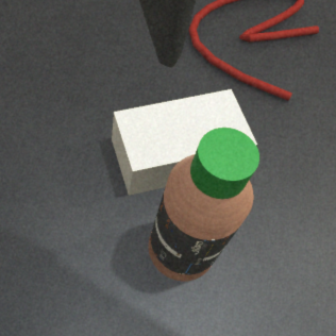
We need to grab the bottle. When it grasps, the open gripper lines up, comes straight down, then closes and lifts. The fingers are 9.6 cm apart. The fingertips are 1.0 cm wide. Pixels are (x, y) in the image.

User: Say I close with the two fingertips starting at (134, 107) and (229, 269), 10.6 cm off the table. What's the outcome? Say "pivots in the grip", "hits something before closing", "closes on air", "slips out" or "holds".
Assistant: slips out
